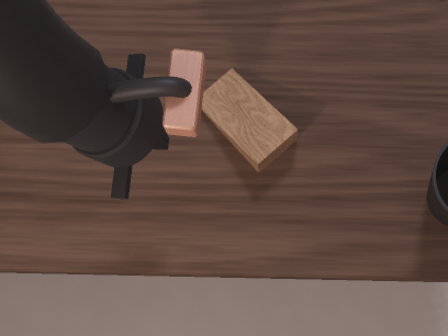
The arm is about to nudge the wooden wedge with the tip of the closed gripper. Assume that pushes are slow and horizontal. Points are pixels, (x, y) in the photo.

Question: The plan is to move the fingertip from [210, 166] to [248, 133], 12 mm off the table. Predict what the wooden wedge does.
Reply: It slides along with almost no turn.
